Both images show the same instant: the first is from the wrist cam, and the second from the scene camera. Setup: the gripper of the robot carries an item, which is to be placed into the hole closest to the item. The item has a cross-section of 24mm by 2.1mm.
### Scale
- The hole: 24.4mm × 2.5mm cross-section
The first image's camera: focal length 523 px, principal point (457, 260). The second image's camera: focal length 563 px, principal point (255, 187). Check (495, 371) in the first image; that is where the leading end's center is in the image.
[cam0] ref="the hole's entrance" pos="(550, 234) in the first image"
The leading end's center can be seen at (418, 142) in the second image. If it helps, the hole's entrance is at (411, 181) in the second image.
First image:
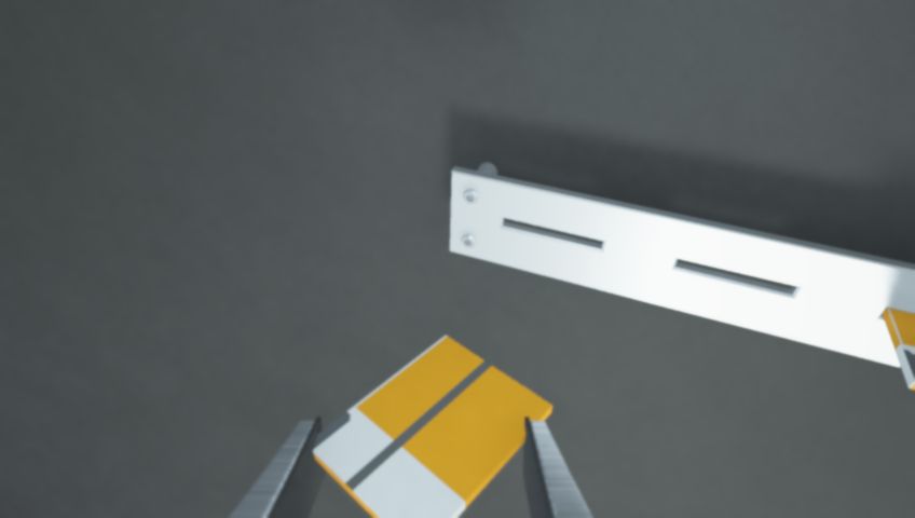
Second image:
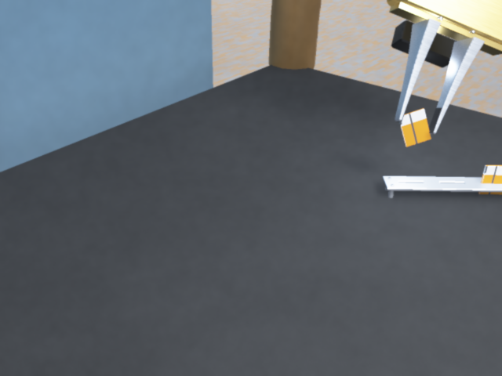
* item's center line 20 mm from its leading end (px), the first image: (417, 443)
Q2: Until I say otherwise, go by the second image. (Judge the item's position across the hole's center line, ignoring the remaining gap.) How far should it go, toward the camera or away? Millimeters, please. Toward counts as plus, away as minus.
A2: -1.0 mm
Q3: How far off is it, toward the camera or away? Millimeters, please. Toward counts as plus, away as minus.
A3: +1.0 mm
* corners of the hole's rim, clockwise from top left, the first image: (502, 218), (603, 242), (601, 250), (501, 227)
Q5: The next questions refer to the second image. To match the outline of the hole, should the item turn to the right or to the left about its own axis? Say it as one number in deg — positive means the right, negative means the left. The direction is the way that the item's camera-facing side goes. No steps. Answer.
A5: -1
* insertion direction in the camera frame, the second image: [-0.02, 0.86, 0.51]
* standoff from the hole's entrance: 43.3 mm
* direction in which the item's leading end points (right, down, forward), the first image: [0.66, -0.43, 0.61]
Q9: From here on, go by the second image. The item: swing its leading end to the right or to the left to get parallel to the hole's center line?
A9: left
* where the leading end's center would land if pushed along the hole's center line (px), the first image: (549, 237)
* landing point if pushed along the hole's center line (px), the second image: (411, 182)
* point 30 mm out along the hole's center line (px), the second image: (415, 154)
